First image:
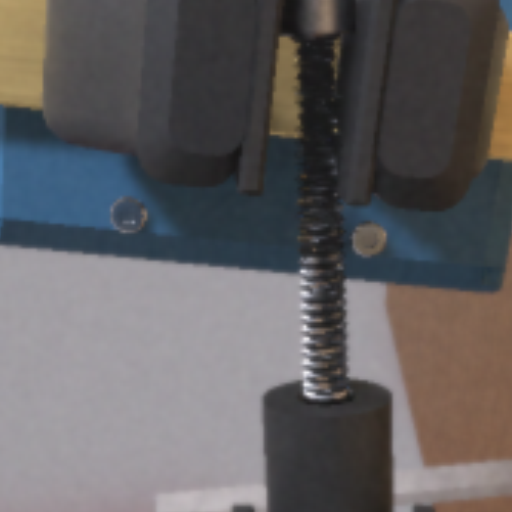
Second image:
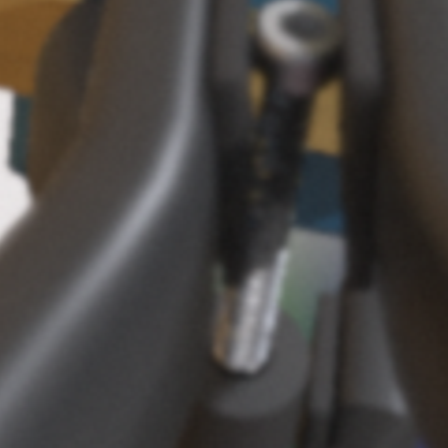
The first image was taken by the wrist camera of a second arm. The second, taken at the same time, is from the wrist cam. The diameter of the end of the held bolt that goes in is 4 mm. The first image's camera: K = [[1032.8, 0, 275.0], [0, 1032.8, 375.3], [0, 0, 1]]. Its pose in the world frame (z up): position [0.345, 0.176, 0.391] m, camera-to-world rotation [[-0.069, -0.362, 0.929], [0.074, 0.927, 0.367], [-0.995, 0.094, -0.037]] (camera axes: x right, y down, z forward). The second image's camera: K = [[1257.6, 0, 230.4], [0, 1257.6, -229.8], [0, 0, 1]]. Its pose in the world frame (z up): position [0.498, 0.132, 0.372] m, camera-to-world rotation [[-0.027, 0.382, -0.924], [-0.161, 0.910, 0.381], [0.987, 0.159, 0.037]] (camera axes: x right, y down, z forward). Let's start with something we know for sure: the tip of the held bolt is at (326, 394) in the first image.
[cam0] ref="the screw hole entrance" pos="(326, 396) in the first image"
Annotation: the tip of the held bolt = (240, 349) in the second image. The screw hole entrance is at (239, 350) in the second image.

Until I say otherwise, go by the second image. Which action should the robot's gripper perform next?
It's lined up and straight, so slide it straight in.
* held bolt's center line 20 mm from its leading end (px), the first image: (318, 152)
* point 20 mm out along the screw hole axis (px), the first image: (319, 154)
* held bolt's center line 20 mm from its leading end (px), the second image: (276, 159)
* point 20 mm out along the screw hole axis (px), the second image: (275, 161)
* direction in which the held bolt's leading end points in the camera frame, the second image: [-0.12, 0.88, 0.46]
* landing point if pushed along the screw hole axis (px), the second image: (239, 351)
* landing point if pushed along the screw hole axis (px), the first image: (326, 396)
